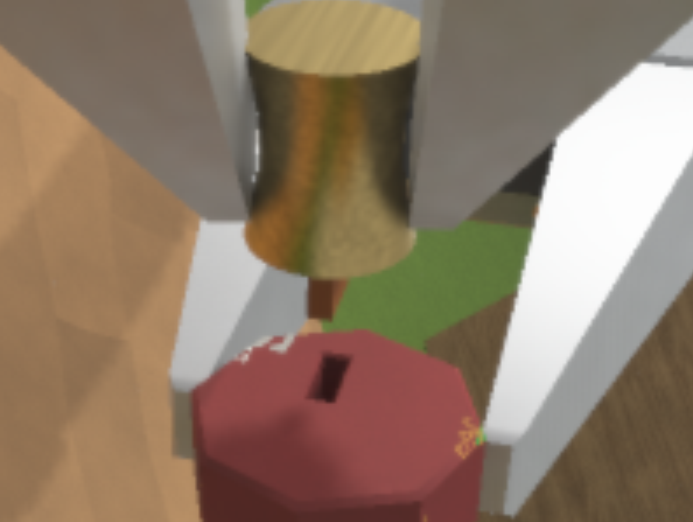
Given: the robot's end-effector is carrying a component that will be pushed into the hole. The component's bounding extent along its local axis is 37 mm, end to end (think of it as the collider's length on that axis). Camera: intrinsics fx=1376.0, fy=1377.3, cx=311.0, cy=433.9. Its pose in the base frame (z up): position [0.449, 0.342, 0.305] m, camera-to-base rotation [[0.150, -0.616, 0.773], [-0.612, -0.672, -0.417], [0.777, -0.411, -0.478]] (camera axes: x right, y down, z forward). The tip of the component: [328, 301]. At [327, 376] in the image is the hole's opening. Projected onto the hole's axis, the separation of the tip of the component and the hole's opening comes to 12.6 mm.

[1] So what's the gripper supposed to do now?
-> It's lined up and straight, so push it straight in.
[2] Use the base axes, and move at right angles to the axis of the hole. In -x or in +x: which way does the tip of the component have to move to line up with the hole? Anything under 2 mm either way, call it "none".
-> none
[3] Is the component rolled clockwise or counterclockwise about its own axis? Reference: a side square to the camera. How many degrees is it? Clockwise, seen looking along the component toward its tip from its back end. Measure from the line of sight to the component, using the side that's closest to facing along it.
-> Clockwise, 13°
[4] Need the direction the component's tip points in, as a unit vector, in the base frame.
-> [0.00, -0.78, -0.63]
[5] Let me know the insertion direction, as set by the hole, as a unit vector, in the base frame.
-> [0.00, -0.78, -0.63]
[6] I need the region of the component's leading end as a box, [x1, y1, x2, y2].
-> [307, 281, 347, 321]
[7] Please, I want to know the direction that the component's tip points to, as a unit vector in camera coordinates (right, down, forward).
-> [-0.01, 0.78, 0.62]
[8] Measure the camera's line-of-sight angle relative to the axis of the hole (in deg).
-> 54°
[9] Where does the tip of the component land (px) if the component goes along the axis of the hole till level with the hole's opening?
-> [326, 376]
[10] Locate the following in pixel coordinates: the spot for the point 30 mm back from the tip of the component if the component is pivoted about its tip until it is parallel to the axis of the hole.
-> [332, 91]
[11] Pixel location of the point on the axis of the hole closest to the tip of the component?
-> [329, 301]
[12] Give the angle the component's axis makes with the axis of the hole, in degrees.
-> 0°
